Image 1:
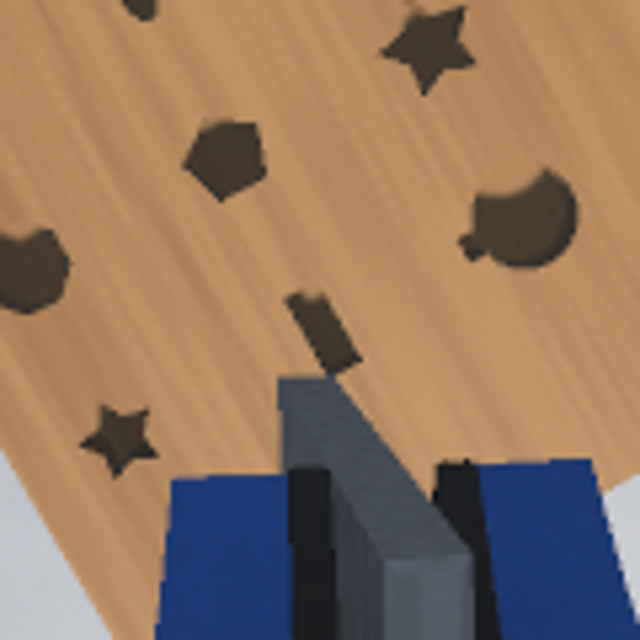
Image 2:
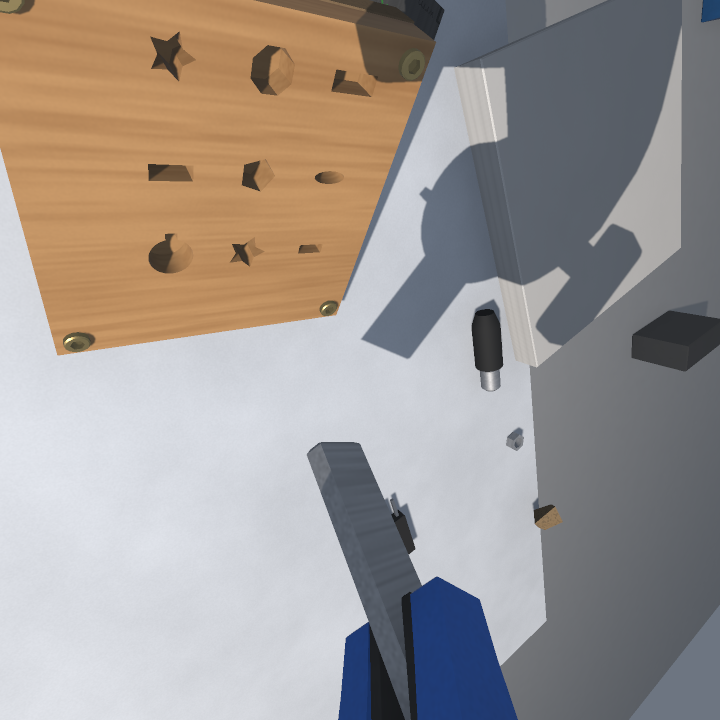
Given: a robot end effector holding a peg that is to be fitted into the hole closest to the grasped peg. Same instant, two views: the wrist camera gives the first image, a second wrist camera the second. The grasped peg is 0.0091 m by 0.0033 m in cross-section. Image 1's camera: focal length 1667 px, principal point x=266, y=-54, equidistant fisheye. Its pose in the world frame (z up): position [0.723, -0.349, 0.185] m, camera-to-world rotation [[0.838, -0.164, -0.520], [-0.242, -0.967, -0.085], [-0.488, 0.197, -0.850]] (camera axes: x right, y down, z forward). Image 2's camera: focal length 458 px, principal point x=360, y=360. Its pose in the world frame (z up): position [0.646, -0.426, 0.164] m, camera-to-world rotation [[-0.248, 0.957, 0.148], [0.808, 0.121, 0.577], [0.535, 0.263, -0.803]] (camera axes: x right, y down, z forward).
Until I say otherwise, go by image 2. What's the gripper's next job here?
Swing the peg's tail end 4° right and 3° to the near side, pivoting on its tip. Twist it 27° counterclockwise, as seen from its tail end. Shift the peg 5.6 mm left and 0.5 mm to the near side. Then slide it straight in.
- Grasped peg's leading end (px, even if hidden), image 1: x=306, y=448
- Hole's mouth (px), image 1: x=323, y=330
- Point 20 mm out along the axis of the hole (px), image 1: x=331, y=358
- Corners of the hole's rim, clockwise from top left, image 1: x=282, y=298, x=317, y=279, x=362, y=360, x=328, y=379
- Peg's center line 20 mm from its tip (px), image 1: x=353, y=535
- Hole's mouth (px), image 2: x=171, y=173
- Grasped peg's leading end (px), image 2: x=333, y=445
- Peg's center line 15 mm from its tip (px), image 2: x=371, y=540
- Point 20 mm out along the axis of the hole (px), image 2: x=194, y=225
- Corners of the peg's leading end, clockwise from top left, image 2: x=310, y=449, x=319, y=442, x=354, y=442, x=345, y=448
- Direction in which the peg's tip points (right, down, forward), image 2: [-0.39, -0.80, 0.46]
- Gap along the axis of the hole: 78.6 mm
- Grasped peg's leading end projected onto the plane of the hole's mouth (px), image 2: x=194, y=166
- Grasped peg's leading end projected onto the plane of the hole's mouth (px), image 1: x=283, y=295
